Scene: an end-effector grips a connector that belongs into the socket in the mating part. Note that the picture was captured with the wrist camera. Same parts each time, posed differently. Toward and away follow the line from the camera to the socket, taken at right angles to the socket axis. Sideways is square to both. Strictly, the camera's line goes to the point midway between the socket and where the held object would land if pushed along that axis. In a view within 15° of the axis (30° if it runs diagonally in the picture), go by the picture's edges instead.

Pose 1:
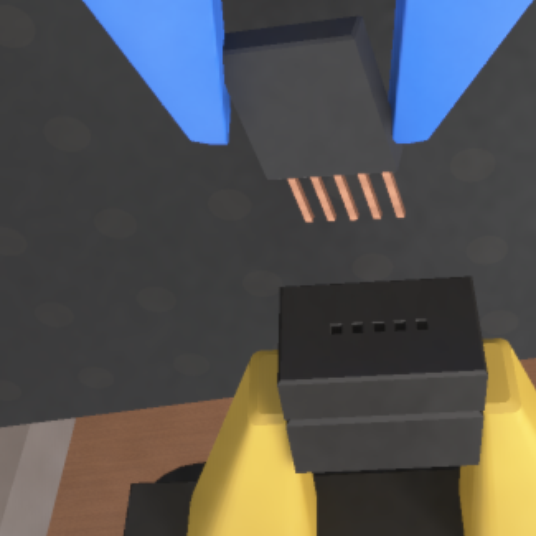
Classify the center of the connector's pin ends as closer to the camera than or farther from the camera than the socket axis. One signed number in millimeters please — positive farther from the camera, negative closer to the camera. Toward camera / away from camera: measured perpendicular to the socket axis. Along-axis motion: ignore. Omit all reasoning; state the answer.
1
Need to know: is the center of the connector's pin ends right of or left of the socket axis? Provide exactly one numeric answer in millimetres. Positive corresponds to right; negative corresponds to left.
-2
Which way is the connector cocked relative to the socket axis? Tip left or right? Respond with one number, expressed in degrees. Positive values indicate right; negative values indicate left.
12
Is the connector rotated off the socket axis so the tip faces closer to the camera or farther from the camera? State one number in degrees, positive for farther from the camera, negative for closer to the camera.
-6
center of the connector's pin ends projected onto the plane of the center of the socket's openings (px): (362, 320)

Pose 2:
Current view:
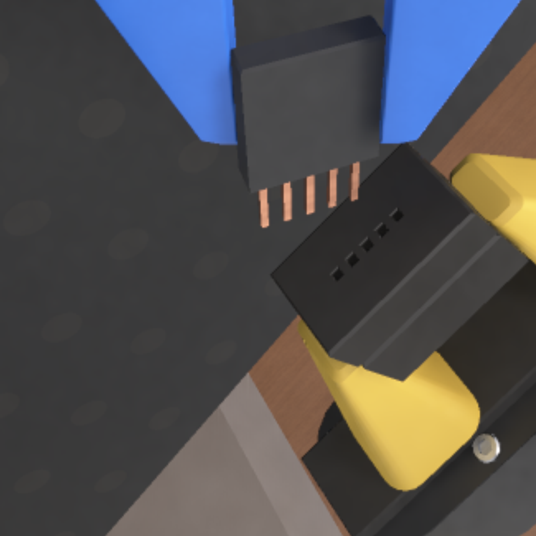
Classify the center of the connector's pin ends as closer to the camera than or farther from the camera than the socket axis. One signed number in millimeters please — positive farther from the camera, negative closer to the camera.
0
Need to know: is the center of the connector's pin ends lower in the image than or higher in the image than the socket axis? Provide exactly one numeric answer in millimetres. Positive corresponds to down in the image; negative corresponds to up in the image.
0
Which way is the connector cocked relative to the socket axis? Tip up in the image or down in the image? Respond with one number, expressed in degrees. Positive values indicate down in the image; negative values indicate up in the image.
33
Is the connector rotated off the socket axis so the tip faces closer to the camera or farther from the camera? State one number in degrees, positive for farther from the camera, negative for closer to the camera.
11
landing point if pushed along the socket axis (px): (367, 245)

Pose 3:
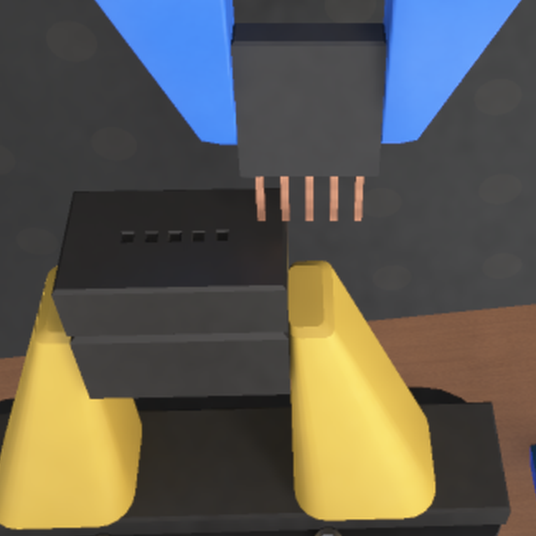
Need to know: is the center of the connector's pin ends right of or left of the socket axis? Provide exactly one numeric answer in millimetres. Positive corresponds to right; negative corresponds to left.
14
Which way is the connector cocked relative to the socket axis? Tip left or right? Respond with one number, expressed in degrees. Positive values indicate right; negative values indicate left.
-1
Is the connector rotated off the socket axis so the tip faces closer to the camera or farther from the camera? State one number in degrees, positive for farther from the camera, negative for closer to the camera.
-6
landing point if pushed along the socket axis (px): (309, 234)

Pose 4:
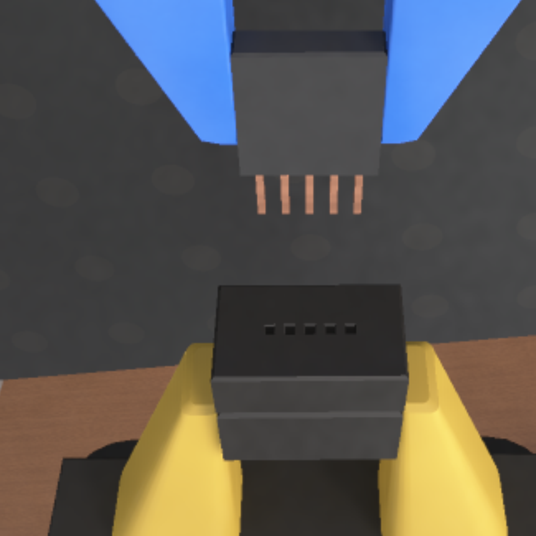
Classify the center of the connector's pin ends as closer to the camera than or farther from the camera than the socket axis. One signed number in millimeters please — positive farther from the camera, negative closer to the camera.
0
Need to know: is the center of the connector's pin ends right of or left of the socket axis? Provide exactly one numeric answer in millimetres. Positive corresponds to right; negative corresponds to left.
0
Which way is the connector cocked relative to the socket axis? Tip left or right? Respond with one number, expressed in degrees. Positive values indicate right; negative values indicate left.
0
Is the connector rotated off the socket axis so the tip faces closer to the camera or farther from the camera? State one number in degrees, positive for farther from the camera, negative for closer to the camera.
0
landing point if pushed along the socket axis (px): (309, 329)

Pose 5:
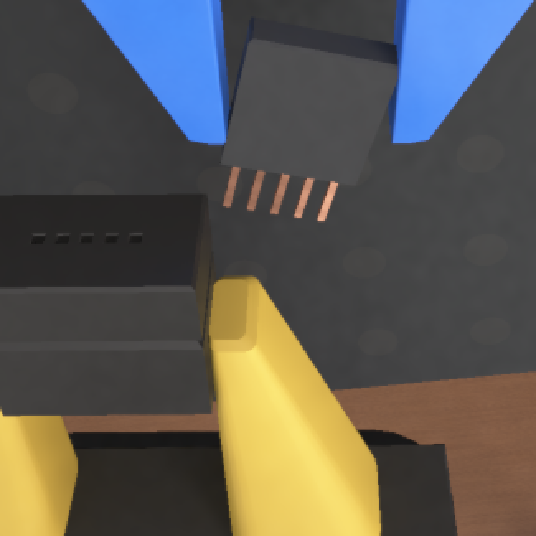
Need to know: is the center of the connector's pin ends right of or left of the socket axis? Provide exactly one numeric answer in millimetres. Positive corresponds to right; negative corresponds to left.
20
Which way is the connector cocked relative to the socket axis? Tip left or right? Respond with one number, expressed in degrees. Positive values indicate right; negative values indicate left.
-12
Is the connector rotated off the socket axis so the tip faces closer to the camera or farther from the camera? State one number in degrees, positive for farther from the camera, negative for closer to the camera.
6
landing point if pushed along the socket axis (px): (274, 220)

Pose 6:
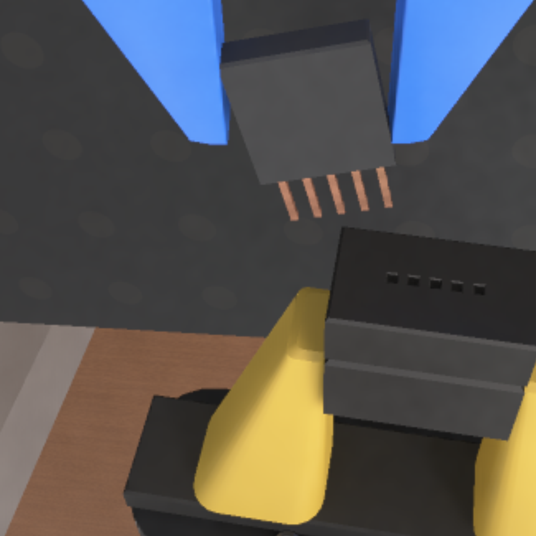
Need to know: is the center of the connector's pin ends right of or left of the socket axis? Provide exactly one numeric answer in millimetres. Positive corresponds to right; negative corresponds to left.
-11
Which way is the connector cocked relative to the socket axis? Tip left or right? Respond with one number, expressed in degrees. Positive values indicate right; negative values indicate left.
12
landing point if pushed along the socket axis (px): (338, 280)

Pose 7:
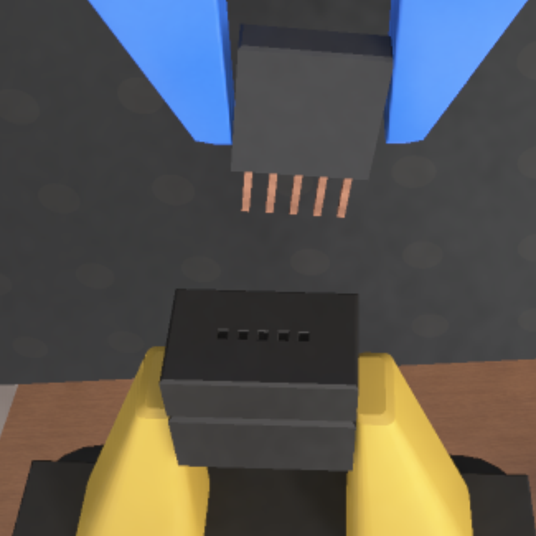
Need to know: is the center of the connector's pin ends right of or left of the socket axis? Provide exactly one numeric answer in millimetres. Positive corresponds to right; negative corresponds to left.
4
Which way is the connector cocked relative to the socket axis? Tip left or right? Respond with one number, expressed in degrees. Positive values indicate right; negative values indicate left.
-6
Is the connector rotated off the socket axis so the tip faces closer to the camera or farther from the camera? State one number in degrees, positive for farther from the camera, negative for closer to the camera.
1
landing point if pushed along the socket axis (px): (296, 334)

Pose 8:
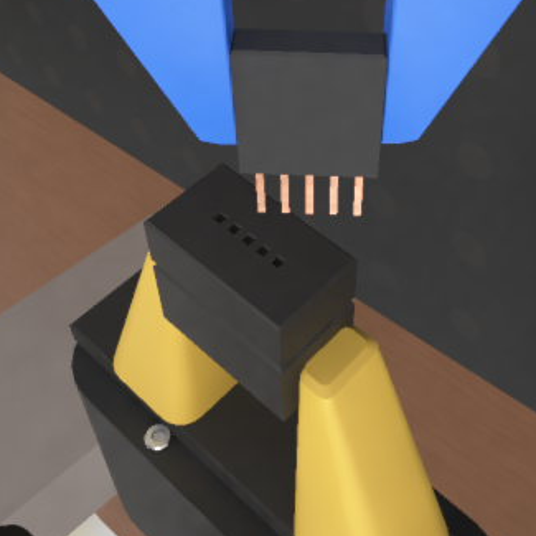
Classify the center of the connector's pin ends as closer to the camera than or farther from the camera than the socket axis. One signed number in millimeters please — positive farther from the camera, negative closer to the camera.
-8
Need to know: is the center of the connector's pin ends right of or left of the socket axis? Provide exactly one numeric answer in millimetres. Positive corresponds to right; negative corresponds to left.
7
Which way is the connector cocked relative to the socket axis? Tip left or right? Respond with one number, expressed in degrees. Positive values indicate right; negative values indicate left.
0
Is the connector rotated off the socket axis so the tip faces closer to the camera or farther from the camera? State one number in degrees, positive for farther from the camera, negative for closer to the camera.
0
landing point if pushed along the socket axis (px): (309, 290)
